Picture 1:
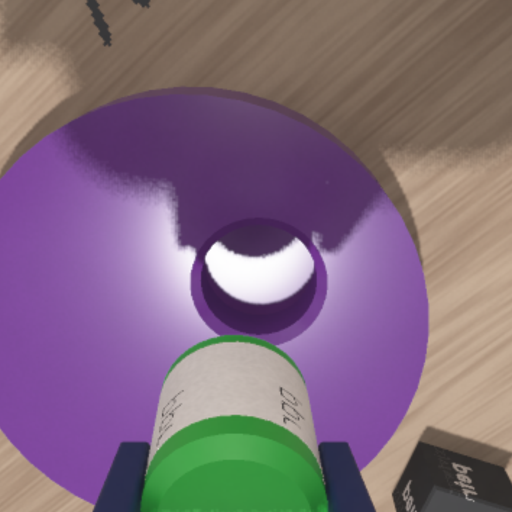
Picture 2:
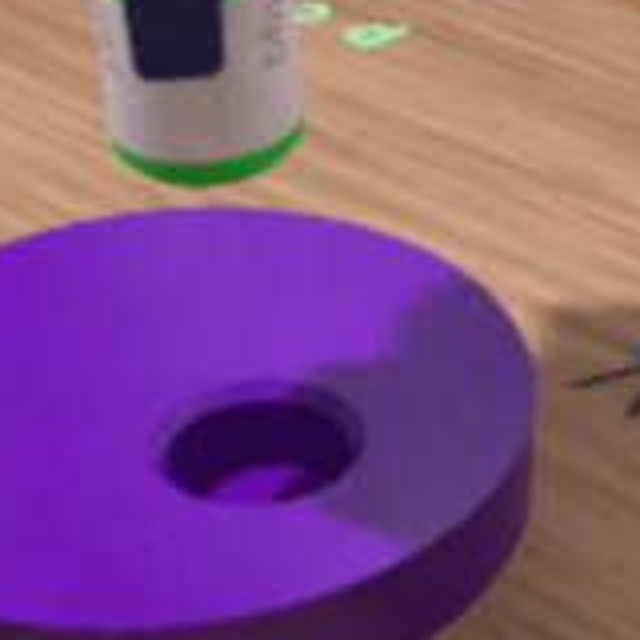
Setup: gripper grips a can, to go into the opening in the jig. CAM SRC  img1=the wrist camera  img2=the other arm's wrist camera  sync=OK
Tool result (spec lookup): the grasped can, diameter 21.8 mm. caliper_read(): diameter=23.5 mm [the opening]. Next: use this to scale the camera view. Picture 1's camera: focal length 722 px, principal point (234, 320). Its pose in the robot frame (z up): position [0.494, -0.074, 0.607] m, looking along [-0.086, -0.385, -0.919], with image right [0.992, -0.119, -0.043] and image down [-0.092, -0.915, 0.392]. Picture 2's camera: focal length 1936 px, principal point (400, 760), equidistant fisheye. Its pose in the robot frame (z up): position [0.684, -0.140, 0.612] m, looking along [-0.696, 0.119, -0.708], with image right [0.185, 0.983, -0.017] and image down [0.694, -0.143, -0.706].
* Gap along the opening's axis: 39.4 mm
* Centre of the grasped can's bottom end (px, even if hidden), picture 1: (234, 394)
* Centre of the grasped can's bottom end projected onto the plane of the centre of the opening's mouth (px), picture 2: (232, 426)
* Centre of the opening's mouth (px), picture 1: (258, 285)
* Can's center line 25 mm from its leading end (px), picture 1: (234, 500)
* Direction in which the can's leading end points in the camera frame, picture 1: [0.00, -0.41, 0.91]
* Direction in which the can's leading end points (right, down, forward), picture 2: [0.03, 0.67, 0.74]
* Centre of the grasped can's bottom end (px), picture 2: (209, 148)
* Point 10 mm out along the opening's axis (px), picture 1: (257, 303)

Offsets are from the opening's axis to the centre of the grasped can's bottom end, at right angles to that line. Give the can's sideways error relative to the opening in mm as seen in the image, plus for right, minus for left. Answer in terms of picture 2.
-2.9 mm

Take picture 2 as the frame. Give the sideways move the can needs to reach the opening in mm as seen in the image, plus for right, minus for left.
+2.9 mm
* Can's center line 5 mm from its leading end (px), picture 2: (205, 110)

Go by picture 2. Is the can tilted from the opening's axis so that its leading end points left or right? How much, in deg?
Right, 1°
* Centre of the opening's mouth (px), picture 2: (256, 439)
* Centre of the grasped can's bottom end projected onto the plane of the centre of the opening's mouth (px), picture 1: (242, 298)

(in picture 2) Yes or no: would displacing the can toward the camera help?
Yes

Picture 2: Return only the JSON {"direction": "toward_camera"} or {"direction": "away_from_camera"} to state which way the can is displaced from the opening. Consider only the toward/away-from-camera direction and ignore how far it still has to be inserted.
{"direction": "away_from_camera"}

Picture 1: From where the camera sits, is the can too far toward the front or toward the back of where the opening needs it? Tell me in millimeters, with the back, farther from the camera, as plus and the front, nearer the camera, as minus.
+3.2 mm

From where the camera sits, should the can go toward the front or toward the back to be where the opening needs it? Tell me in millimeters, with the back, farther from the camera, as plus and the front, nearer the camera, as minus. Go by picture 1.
-3.2 mm
